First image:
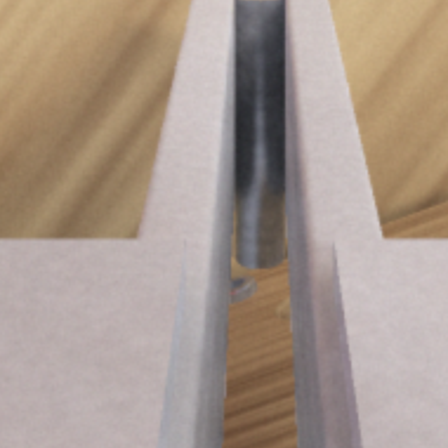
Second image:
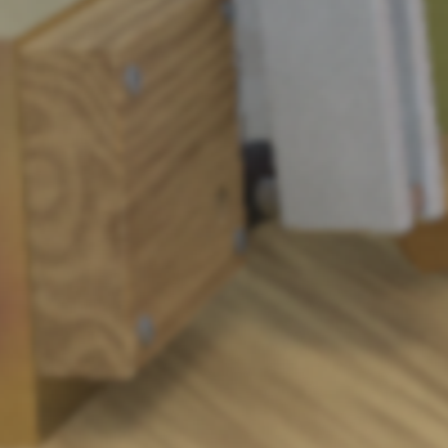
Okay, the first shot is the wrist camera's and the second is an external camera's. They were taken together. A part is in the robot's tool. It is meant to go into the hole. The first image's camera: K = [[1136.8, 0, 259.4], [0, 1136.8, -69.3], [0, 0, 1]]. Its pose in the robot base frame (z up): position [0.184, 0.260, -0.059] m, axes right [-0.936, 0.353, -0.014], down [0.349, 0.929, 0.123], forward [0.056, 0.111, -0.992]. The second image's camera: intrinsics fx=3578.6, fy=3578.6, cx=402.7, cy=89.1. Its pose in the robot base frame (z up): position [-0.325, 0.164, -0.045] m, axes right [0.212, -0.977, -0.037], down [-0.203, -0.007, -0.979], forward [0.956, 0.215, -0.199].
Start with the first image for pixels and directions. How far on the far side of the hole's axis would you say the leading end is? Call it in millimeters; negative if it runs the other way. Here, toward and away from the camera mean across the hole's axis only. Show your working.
The first image: leading end at (259, 257), hole at (301, 303)
The second image: leading end at (266, 195), hole at (222, 204)
Let g be the gap along the axis, d the offset away from the first image's camera, and s the offset to the right in the first image
s ≈ -2.2 mm
In the first image it looks 5.8 mm out along the axis: 0.91 g + 0.41 d = 5.8
In the second image it looks -1.6 mm across the axis (down is positive): 0.92 d + 0.38 s = -1.6
Solving: g = 6.7 mm, d = -0.8 mm
So: -0.8

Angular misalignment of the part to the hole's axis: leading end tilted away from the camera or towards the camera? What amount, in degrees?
away, 8 degrees

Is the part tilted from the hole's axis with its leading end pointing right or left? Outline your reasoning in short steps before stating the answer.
Leading end at (259, 257)
20 mm back along its center line: (259, 73)
If it were straight, that would be at (190, 80)
The difference has a component of 66.9 px right
At about 9.92 px/mm, that's 66.9 / 9.92 = 6.7 mm
Its back end leans asin(6.7 / 20) = 20° that way, so its leading end points left
So: left

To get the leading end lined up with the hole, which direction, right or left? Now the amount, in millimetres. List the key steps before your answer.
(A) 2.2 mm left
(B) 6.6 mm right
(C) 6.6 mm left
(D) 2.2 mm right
Leading end at (259, 257), hole at (301, 303)
Gap along the axis ≈ 6.7 mm
Pushed straight in, it lands at (282, 315)
Its miss has a component of 21.4 px left
Scale that way ≈ 9.58 px/mm
Offset = 21.4 / 9.58 = 2.2 mm
So: D

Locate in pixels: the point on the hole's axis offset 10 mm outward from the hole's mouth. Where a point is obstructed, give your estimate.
(267, 218)

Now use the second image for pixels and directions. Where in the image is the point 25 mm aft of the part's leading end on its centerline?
(400, 198)

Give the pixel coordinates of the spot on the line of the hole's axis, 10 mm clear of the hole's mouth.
(284, 205)

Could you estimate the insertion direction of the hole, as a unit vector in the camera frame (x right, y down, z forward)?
[-0.98, -0.01, 0.21]

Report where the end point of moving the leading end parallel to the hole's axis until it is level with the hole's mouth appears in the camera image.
(225, 194)
